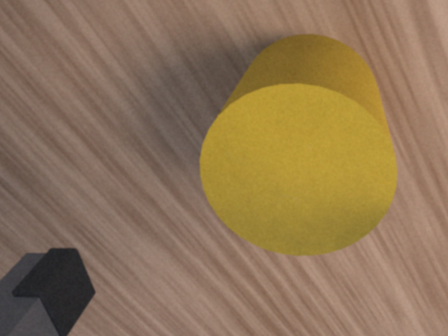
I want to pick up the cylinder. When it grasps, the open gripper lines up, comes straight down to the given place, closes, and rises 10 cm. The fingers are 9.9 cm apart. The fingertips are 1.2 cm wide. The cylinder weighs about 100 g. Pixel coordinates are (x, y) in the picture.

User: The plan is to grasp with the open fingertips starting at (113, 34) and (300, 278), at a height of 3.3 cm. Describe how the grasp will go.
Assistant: It slips out as the fingers close.
